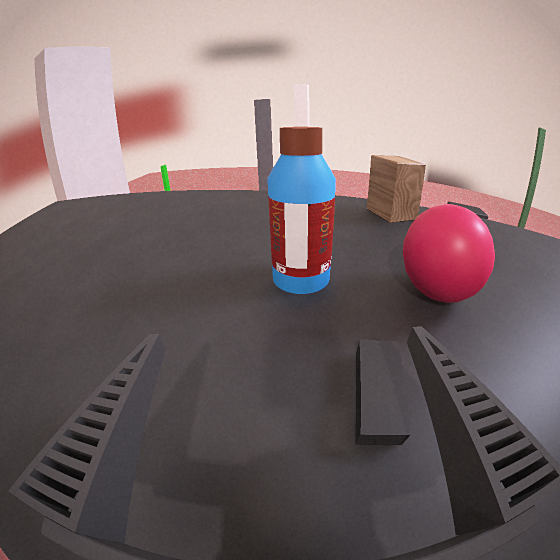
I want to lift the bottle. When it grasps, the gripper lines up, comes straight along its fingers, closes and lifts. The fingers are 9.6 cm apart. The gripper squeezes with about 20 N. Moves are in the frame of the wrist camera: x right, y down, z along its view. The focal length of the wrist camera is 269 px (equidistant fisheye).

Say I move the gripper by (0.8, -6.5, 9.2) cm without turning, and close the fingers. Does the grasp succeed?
Yes

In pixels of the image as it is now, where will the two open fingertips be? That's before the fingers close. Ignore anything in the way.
(227, 222) and (359, 219)

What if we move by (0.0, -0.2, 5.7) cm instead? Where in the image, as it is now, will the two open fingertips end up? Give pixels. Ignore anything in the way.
(202, 318) and (365, 313)

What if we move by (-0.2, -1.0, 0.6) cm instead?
(162, 315) and (399, 309)

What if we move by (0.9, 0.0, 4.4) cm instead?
(212, 323) and (388, 318)

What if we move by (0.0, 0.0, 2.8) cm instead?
(186, 329) and (383, 324)
